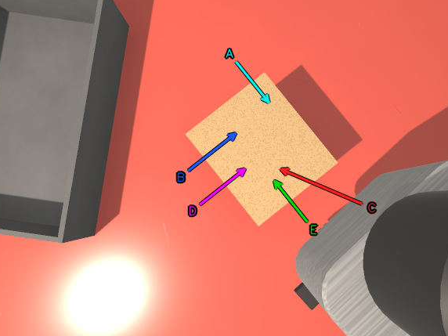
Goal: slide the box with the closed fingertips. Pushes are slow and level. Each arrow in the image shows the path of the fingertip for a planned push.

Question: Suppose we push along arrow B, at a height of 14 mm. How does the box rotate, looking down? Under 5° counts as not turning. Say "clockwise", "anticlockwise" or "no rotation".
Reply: clockwise

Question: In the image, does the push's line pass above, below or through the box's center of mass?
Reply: Above it

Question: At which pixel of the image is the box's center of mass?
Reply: (258, 155)

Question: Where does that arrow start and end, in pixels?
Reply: From (188, 170) to (235, 133)
